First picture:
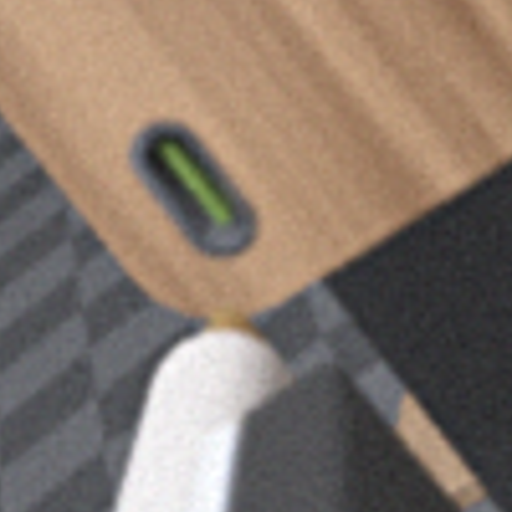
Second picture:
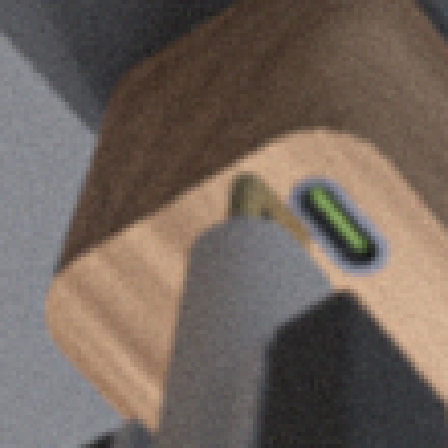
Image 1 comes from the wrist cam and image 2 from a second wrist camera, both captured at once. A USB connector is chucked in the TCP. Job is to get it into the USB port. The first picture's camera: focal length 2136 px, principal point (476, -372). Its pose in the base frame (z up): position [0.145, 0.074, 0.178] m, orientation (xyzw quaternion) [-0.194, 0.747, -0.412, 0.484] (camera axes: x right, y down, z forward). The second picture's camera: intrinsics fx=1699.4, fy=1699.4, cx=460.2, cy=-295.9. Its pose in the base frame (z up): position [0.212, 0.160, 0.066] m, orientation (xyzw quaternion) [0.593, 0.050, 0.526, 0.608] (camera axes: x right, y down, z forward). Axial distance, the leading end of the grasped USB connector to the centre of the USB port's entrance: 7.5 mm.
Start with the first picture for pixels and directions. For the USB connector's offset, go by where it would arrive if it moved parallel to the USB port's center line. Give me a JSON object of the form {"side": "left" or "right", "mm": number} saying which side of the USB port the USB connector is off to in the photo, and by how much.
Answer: {"side": "right", "mm": 6.0}
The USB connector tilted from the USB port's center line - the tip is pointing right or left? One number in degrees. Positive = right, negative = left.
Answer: +1
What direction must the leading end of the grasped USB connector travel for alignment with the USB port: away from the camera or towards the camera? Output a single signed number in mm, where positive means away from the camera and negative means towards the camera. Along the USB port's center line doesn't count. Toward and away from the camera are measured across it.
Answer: -6.3
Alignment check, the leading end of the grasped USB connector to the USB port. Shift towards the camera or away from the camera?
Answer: towards
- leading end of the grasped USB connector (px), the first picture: (256, 359)
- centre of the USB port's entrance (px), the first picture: (194, 190)
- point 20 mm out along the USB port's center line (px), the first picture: (149, 366)
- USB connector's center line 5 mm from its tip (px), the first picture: (248, 401)
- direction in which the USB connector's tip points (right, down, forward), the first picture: [0.00, -0.16, 0.99]
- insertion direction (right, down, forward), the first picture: [-0.01, -0.23, 0.97]
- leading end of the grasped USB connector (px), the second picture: (271, 208)
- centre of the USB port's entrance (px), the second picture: (338, 226)
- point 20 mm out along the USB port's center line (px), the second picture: (322, 406)
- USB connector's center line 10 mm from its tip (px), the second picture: (258, 304)
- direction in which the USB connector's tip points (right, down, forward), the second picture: [-0.01, -0.41, 0.91]
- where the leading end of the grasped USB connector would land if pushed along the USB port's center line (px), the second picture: (280, 150)
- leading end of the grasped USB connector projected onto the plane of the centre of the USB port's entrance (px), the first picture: (267, 294)
